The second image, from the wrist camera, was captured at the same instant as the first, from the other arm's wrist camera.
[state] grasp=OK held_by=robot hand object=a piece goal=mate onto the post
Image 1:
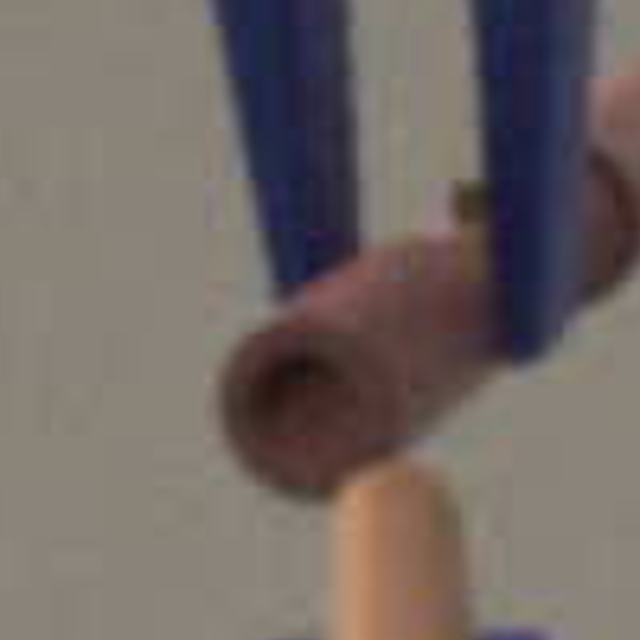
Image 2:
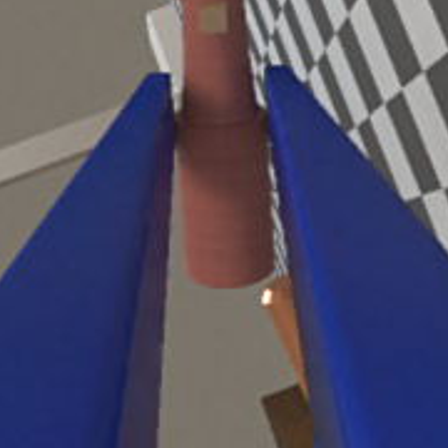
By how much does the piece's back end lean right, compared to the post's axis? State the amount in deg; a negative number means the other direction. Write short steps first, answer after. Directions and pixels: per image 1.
Leading end at (305, 412)
50 mm back along its center line: (556, 221)
If it were straight, that would be at (321, 280)
The difference has a component of 233.1 px right
At about 13.86 px/mm, that's 233.1 / 13.86 = 16.8 mm
Its back end leans asin(16.8 / 50) = 20° that way, so its leading end points left
Answer: 20
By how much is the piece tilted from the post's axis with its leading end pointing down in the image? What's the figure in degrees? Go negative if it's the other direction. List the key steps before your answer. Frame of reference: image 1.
Leading end at (305, 412)
50 mm back along its center line: (556, 221)
If it were straight, that would be at (321, 280)
The difference has a component of 65.7 px up in the image
At about 13.8 px/mm, that's 65.7 / 13.8 = 4.8 mm
Its back end leans asin(4.8 / 50) = 6° that way, so its leading end points down in the image
Answer: 6
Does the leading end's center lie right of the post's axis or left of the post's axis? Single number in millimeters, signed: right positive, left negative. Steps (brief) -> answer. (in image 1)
Leading end at (305, 412), post at (397, 521)
Gap along the axis ≈ 6.0 mm
Pushed straight on, it lands at (303, 433)
Its miss has a component of 93.6 px left
Scale that way ≈ 18.16 px/mm
Offset = 93.6 / 18.16 = 5.2 mm
Answer: -5.2
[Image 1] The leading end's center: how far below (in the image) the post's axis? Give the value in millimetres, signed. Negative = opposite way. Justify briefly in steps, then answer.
Leading end at (305, 412), post at (397, 521)
Gap along the axis ≈ 6.0 mm
Pushed straight on, it lands at (303, 433)
Its miss has a component of 87.9 px up in the image
Scale that way ≈ 17.75 px/mm
Offset = 87.9 / 17.75 = 5.0 mm
Answer: -5.0
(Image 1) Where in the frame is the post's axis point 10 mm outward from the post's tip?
(396, 482)
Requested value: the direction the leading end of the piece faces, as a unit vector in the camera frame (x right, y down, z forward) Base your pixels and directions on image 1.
[-0.33, 0.32, -0.89]
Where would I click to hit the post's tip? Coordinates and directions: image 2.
(283, 281)
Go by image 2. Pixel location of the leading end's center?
(230, 269)
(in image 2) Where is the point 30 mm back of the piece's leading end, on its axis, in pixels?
(215, 35)
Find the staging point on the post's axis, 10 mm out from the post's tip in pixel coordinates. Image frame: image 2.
(252, 213)
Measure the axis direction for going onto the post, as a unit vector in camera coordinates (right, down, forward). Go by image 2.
[0.40, 0.91, 0.14]
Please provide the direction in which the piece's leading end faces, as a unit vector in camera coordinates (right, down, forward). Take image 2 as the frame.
[0.06, 0.97, 0.23]
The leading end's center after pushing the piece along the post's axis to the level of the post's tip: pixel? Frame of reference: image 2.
(249, 311)
